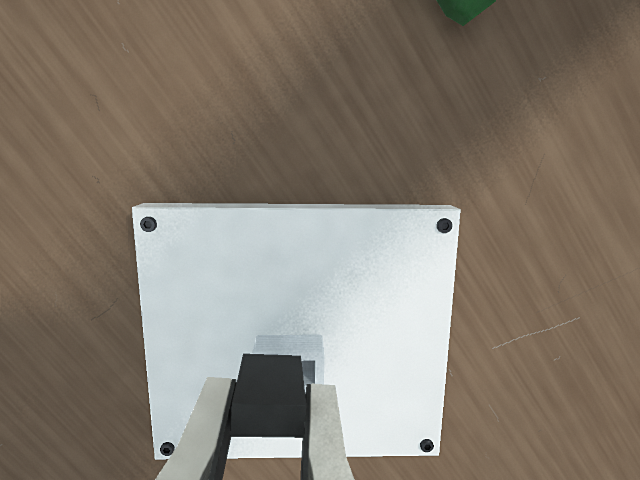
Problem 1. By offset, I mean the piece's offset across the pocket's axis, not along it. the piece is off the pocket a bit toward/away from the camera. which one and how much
toward, 7.6 mm
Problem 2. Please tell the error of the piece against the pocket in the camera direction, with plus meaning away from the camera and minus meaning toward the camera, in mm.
-7.6 mm
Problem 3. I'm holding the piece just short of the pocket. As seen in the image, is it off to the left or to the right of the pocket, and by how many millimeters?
To the left, 5.5 mm
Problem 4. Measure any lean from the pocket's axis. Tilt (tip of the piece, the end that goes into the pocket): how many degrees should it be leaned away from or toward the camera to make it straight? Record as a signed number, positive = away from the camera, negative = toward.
-5°
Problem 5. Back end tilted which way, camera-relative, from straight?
Toward the camera.
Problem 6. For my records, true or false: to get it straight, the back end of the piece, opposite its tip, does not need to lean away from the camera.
False
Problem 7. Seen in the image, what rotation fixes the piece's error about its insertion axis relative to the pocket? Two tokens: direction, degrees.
anticlockwise 4
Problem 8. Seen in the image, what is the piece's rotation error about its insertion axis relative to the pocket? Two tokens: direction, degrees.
clockwise 4
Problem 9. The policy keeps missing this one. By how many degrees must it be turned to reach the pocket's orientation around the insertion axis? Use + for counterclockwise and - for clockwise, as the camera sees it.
4°
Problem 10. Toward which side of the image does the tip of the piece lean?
Left
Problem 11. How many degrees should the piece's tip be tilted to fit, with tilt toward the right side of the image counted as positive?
3°
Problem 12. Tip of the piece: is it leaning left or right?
Left.
